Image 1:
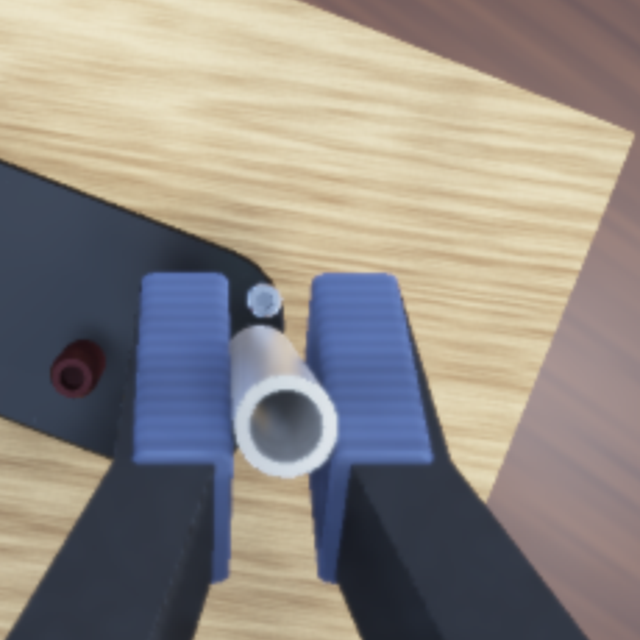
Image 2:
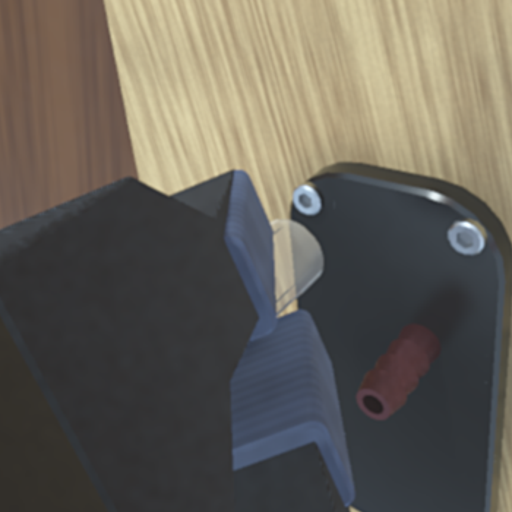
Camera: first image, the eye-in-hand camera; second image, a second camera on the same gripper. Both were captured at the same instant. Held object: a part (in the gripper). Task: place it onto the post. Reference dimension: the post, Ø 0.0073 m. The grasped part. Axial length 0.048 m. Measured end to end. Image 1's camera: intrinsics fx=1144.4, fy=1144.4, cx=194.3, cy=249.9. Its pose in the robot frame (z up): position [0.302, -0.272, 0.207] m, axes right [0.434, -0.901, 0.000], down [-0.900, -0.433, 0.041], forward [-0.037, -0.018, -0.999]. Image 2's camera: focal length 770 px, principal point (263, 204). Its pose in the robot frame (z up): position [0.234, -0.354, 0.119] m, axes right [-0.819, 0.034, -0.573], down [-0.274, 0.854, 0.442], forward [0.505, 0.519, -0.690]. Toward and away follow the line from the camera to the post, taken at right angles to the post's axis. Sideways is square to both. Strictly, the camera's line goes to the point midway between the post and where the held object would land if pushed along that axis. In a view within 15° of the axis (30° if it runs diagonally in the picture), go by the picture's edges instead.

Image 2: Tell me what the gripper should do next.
Shift the part 0.0238 m right and 0.0132 m farther from the camera. Then guide it straight on.
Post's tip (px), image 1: (71, 378)
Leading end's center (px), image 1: (259, 361)
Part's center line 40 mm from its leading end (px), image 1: (280, 412)
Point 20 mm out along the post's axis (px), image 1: (54, 402)
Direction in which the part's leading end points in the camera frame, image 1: [0.00, -0.04, 1.00]
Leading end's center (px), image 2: (293, 250)
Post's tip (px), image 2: (372, 404)
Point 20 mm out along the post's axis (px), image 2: (301, 497)
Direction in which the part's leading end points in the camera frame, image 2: [0.57, -0.44, 0.69]
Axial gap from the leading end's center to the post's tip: 0.0001 m
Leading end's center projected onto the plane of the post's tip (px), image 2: (294, 249)
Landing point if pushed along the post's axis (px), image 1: (259, 361)
